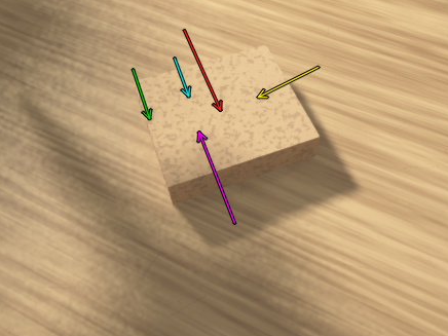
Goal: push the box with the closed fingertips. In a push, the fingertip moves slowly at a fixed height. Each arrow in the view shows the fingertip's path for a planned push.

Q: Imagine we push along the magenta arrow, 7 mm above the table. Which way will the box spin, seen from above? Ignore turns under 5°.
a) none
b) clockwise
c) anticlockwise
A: b
